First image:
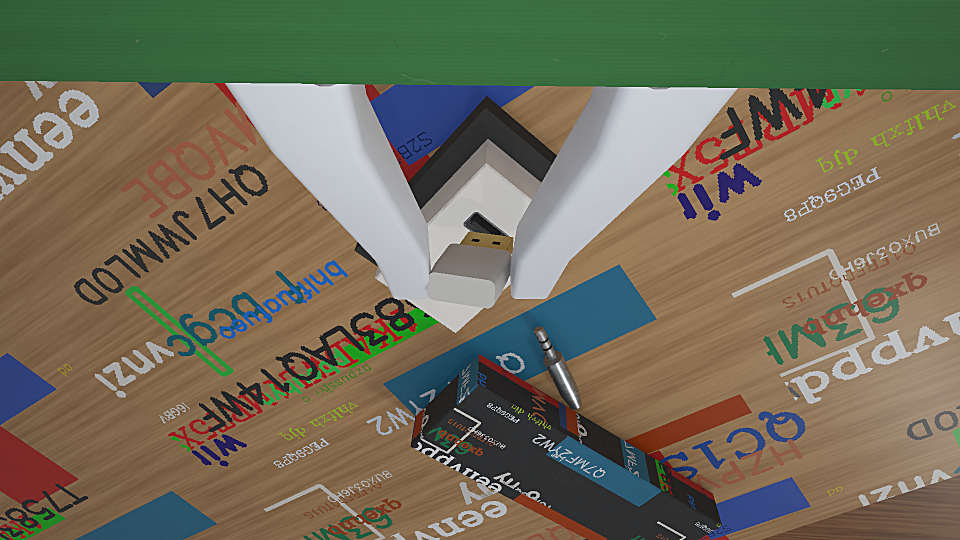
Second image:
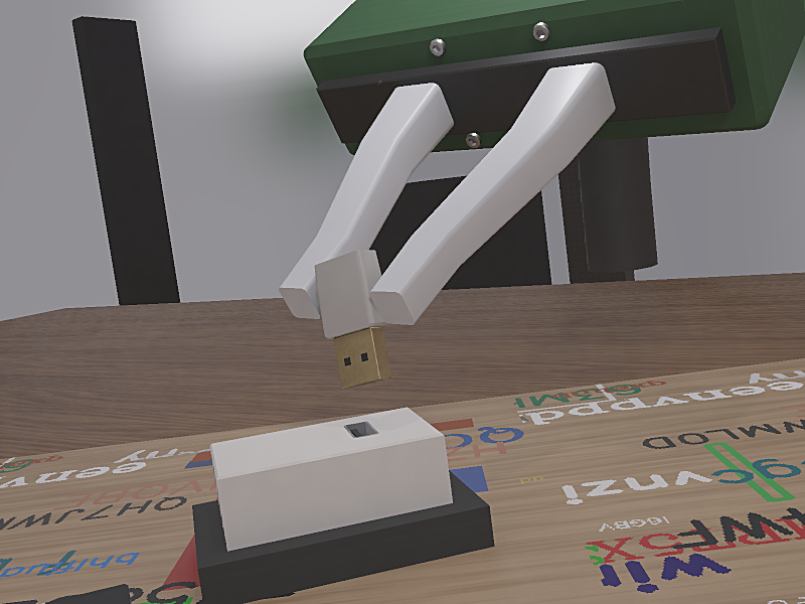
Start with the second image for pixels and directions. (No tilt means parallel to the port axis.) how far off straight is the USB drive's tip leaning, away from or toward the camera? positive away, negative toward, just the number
-15°

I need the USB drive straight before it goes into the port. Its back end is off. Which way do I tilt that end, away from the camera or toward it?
Toward the camera.

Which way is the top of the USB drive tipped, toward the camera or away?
away

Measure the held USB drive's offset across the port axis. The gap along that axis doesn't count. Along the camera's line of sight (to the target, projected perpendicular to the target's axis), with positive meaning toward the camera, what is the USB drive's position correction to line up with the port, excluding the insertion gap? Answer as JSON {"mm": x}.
{"mm": 1.8}

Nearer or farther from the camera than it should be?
farther

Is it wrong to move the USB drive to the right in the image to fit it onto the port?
Yes

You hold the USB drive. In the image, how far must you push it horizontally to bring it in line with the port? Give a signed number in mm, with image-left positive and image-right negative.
+2.8 mm

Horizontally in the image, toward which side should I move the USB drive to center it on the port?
The left.

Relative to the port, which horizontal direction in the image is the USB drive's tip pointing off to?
Right

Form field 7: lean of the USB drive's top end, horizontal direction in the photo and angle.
Left, 2°
